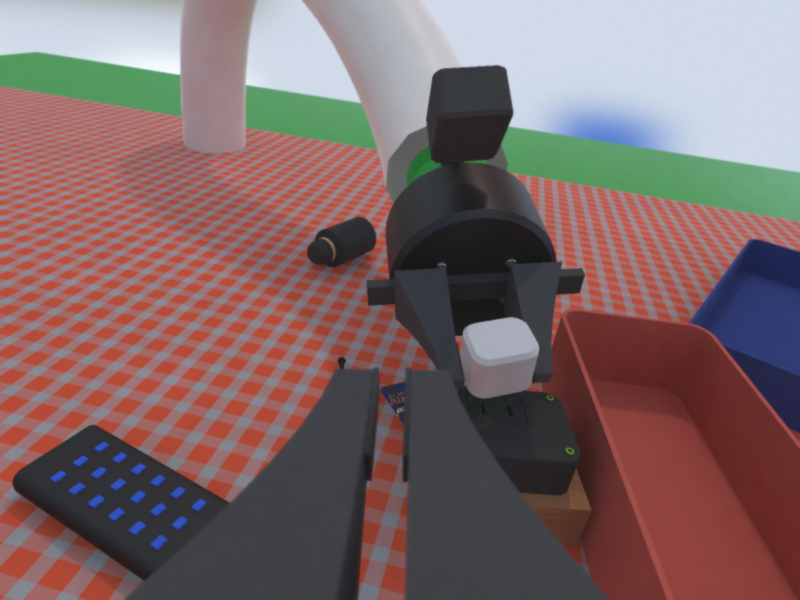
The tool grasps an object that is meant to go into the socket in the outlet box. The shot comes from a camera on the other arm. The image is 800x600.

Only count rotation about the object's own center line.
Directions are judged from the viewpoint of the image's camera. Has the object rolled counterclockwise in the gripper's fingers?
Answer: yes
